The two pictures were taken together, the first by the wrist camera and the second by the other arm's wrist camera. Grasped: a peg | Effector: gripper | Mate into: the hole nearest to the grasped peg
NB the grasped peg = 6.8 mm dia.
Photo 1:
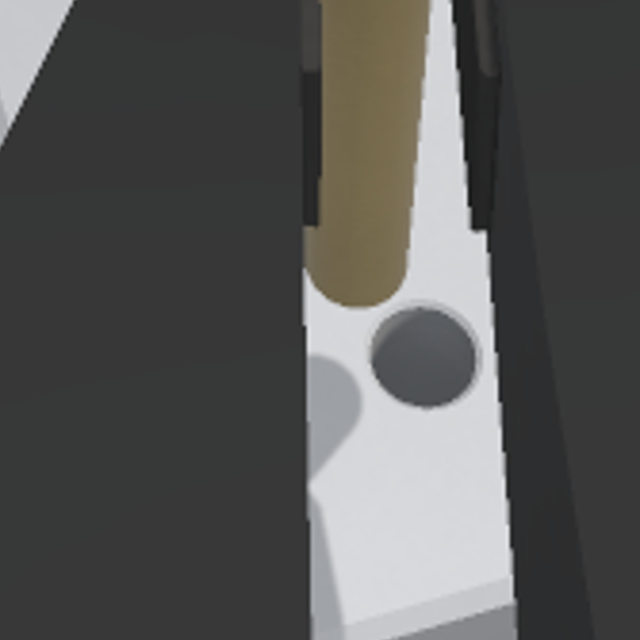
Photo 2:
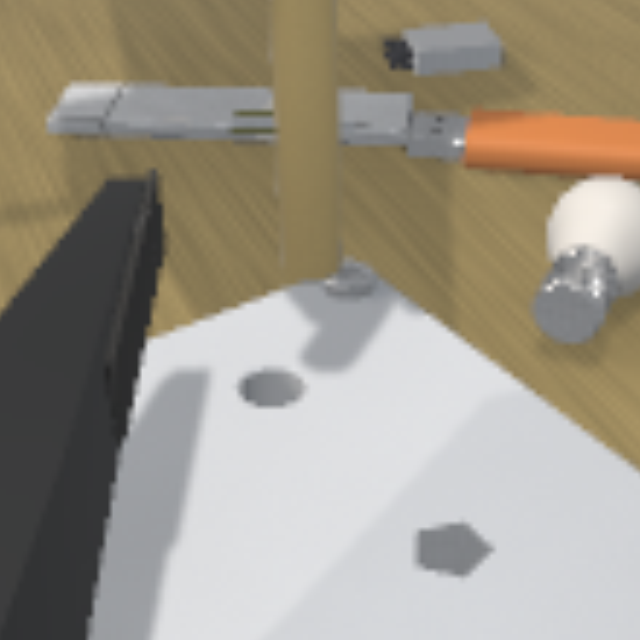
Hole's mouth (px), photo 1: (423, 354)
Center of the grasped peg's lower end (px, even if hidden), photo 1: (355, 263)
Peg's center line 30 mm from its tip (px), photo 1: (368, 39)
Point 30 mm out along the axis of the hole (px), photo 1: (443, 158)
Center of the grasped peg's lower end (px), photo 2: (311, 267)
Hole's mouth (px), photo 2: (272, 385)
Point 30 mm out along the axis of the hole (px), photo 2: (262, 158)
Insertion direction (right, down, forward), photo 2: [0.06, 0.89, 0.44]
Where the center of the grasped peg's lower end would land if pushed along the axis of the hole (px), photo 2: (314, 376)
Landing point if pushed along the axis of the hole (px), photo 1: (350, 356)

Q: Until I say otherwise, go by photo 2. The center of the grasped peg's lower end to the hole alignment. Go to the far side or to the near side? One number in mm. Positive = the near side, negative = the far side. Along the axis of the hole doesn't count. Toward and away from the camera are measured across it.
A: 1.5

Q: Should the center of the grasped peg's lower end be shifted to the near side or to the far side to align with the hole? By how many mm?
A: Near side, 1.5 mm

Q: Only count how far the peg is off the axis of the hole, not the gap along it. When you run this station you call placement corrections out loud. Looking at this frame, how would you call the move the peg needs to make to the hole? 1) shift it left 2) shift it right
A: 1

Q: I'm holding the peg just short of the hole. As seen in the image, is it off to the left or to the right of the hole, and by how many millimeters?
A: To the right, 4.9 mm
